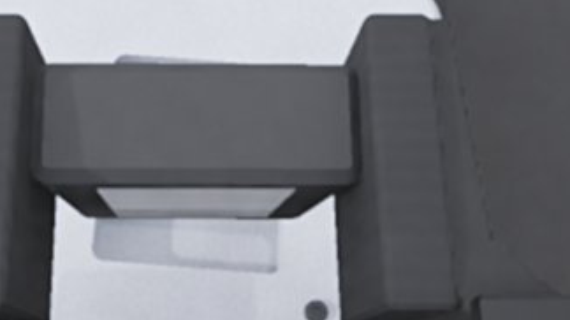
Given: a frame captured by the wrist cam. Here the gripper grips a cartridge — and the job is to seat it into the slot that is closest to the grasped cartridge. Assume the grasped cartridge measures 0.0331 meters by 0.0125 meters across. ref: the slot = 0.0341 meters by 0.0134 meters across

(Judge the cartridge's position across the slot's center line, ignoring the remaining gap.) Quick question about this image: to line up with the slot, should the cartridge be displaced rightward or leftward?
It should be displaced leftward.

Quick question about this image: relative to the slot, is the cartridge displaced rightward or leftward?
It's displaced rightward.

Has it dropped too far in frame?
No

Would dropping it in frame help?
Yes

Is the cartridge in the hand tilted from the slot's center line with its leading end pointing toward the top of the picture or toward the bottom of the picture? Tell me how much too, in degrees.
6 degrees up

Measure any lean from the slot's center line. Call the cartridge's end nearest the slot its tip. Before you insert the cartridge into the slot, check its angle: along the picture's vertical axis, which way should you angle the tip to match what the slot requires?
Down

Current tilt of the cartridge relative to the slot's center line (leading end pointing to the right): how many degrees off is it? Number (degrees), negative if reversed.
-1

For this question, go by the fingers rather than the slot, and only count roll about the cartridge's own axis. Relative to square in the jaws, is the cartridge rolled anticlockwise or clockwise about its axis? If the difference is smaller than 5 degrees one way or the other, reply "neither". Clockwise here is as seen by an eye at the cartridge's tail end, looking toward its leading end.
neither

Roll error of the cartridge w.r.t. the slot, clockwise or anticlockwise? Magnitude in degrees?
5 degrees anticlockwise

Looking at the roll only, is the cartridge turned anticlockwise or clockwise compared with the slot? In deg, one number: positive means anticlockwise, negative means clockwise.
+5
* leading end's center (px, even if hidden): (191, 177)
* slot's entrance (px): (188, 230)
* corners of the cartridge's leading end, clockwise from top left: (89, 145), (293, 146), (294, 210), (87, 210)
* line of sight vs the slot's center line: 10 degrees
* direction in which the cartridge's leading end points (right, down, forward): [-0.02, 0.21, 0.98]
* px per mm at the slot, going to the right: 5.6
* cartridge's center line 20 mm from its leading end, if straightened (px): (191, 138)
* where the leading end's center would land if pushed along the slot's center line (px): (192, 215)
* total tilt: 6 degrees
